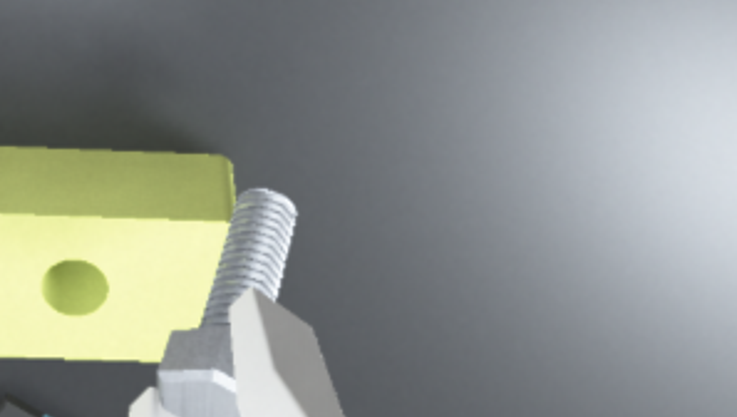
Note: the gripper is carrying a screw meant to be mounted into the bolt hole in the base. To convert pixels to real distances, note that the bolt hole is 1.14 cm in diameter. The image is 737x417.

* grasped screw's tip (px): x=266, y=206
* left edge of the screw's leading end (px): x=236, y=199
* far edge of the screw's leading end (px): x=267, y=225
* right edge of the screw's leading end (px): x=296, y=213
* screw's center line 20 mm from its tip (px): x=237, y=314
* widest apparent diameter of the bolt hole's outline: 68 px
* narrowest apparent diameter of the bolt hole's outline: 57 px
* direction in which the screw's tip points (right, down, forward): [0.26, -0.69, 0.68]
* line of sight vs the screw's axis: 52.9 degrees
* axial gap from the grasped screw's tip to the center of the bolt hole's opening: 0.2 cm
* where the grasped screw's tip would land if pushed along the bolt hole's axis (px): x=265, y=199
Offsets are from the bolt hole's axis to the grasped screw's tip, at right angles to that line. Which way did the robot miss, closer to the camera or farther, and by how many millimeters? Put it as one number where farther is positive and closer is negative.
-17 mm
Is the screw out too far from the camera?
No
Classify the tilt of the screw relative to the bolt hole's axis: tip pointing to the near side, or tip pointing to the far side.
near side
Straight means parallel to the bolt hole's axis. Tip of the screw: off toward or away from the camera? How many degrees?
Toward, 23.5°
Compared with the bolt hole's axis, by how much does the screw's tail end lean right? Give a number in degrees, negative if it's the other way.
-15.2
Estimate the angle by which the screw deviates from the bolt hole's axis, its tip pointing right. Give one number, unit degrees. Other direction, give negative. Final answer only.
15.2
